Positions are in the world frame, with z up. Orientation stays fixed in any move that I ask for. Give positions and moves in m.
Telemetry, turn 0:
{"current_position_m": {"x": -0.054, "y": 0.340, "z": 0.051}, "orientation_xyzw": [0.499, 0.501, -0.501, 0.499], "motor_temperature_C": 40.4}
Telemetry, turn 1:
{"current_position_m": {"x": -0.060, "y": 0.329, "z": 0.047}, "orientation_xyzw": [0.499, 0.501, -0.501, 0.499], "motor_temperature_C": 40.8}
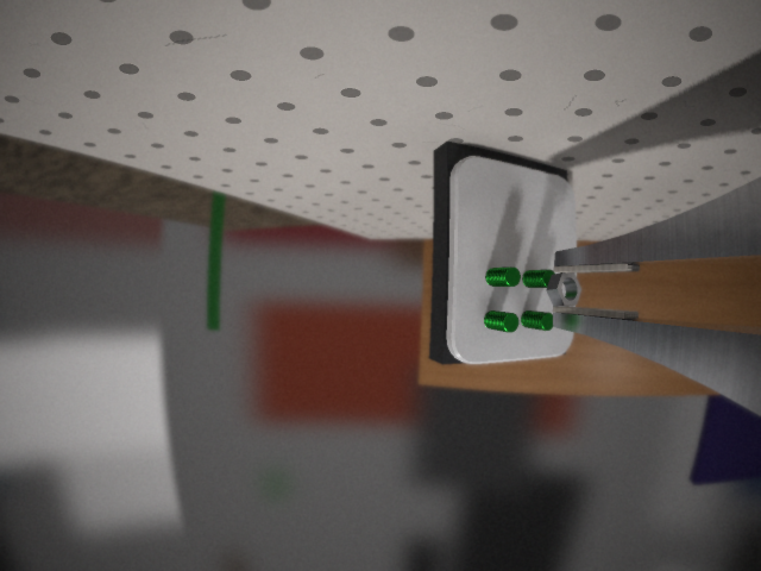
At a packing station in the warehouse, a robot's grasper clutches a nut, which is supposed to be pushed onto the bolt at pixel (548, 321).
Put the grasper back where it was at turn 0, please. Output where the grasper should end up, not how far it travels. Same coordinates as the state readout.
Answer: {"x": -0.054, "y": 0.340, "z": 0.051}
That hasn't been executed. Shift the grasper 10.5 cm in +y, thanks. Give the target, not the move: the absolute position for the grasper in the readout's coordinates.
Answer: {"x": -0.060, "y": 0.434, "z": 0.047}
